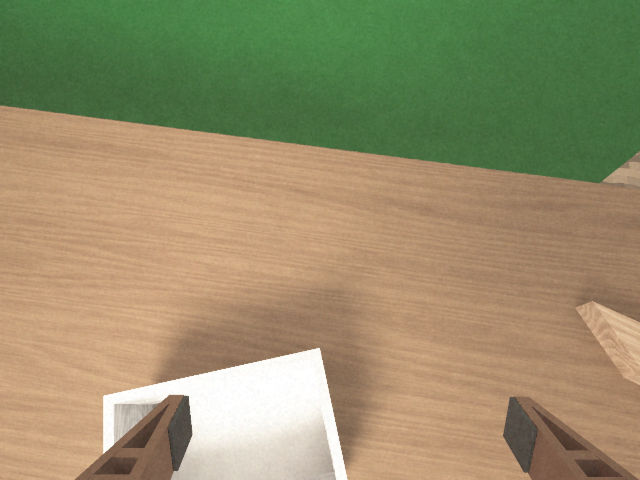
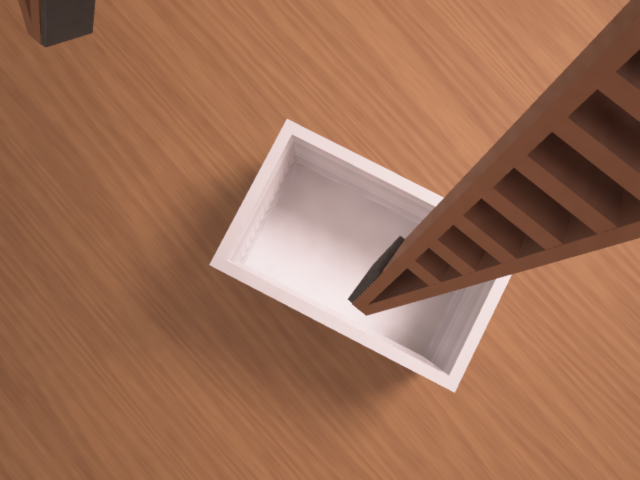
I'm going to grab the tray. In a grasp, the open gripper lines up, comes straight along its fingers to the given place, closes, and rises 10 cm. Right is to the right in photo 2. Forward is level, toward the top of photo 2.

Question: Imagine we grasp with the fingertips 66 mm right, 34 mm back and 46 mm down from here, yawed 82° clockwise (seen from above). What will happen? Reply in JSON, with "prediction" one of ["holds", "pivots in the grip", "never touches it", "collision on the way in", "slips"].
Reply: {"prediction": "holds"}
